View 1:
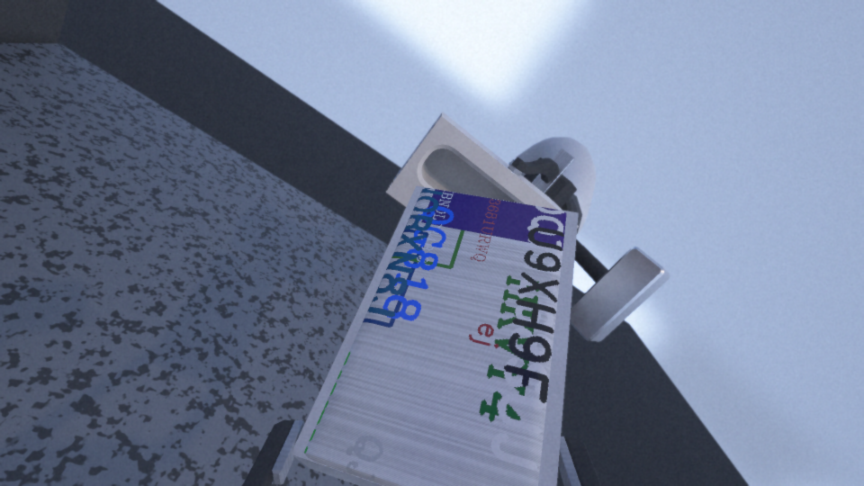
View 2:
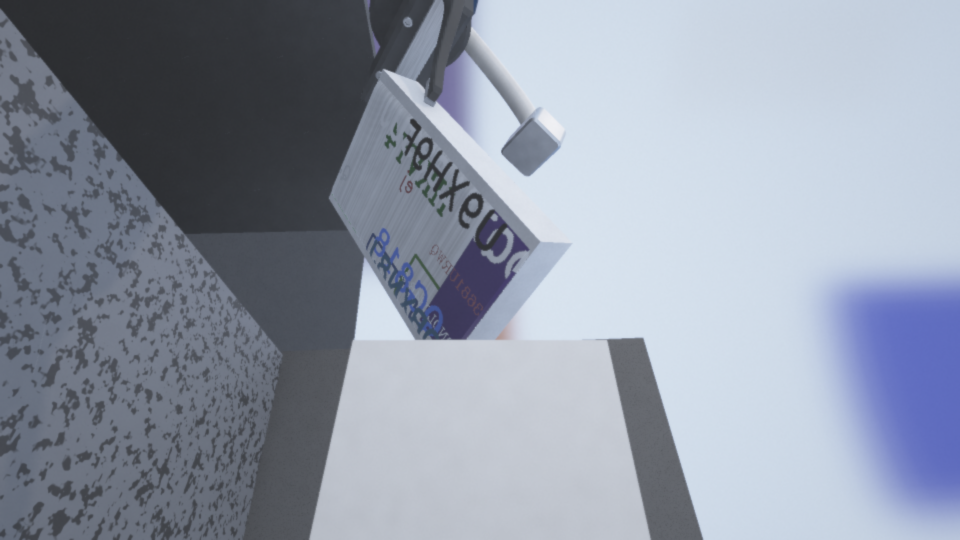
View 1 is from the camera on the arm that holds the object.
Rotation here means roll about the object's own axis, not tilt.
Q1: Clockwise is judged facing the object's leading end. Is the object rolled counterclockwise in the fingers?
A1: no

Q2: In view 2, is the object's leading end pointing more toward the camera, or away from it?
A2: toward
